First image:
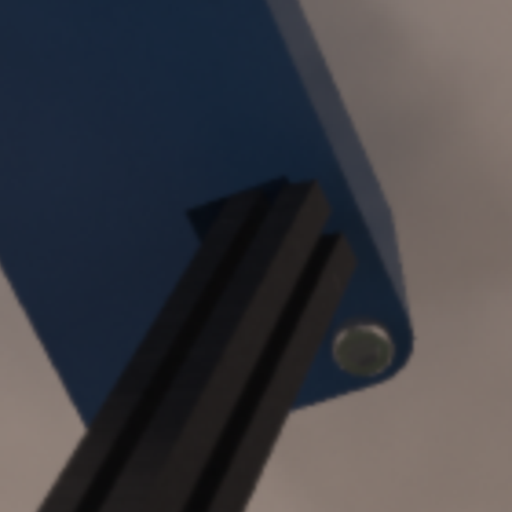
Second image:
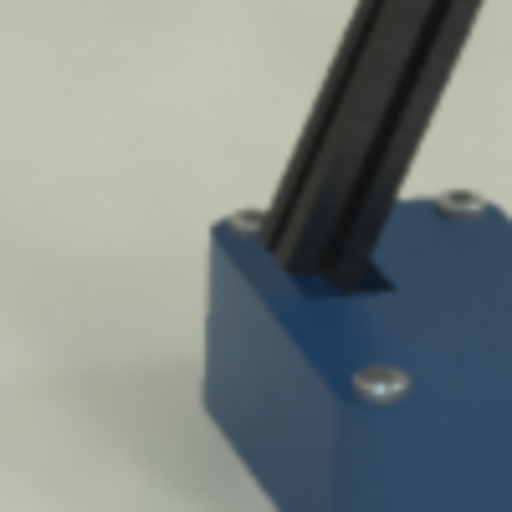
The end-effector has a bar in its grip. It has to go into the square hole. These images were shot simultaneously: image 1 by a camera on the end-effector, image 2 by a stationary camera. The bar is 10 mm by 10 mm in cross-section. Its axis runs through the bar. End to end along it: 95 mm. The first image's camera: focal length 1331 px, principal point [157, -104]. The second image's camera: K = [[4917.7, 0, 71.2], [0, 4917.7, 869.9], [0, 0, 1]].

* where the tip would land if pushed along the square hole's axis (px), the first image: [293, 215]
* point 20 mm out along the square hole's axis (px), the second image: [346, 119]
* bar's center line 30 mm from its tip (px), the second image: [405, 35]
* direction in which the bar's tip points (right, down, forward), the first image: [0.41, -0.40, 0.82]
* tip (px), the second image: [305, 265]
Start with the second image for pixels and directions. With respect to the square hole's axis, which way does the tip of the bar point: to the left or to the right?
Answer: left
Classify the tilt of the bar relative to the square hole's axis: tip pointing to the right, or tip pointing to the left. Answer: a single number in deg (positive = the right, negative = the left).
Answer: -20
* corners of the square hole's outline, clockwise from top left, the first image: [184, 210], [285, 174], [327, 265], [227, 299]
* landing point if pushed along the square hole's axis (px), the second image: [304, 283]
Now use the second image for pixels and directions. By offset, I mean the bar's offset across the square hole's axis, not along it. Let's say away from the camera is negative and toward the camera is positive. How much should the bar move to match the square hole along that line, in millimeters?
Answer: -2.5 mm
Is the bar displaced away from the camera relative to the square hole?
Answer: No
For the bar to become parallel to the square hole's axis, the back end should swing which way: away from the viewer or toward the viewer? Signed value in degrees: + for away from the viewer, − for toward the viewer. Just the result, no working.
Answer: -8
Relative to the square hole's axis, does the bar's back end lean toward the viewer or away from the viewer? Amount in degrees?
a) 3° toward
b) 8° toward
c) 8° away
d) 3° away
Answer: c
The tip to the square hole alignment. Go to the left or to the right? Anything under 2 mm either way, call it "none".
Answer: right
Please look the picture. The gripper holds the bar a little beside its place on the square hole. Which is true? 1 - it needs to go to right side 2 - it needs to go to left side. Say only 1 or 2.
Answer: 1
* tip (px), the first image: [293, 227]
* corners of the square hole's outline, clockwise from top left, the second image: [278, 262], [367, 254], [397, 291], [307, 299]
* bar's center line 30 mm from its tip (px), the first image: [176, 449]
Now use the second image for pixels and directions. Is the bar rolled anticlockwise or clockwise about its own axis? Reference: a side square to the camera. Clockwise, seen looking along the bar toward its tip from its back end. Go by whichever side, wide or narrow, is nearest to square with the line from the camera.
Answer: anticlockwise
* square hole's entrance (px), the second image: [337, 276]
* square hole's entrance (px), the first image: [256, 238]
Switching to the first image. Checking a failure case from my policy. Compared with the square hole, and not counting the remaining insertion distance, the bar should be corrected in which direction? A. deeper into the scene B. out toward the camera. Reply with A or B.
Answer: A
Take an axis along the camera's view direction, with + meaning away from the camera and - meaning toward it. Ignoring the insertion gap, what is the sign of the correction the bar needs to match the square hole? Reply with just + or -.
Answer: +
